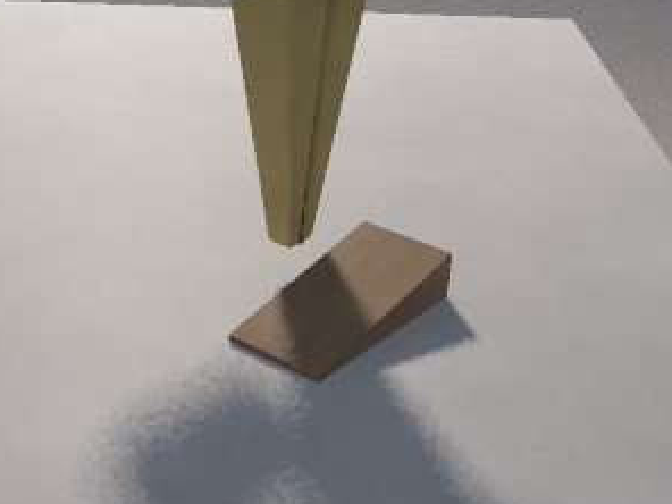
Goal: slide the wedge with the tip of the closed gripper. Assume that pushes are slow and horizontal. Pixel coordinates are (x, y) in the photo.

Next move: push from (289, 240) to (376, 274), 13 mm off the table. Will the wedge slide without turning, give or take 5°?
No
